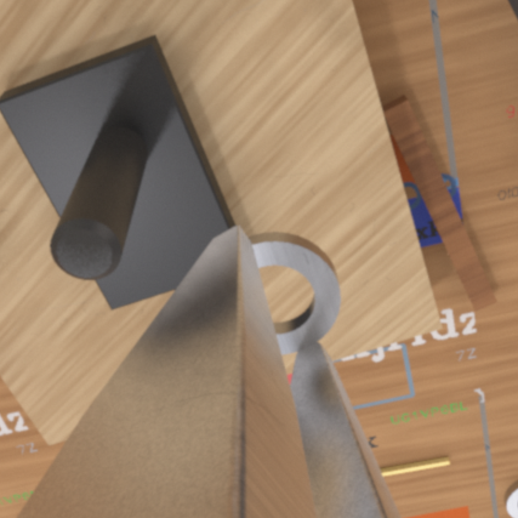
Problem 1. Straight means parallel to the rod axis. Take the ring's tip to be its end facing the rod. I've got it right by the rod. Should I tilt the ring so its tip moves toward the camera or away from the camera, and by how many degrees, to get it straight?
Tip toward the camera, 2°
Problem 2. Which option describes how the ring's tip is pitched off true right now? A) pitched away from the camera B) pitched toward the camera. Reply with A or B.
A
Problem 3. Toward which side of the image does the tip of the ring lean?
Right
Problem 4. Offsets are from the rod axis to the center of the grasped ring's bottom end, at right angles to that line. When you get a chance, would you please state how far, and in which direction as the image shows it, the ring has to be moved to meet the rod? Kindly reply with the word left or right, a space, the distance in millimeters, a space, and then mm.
left 39.0 mm
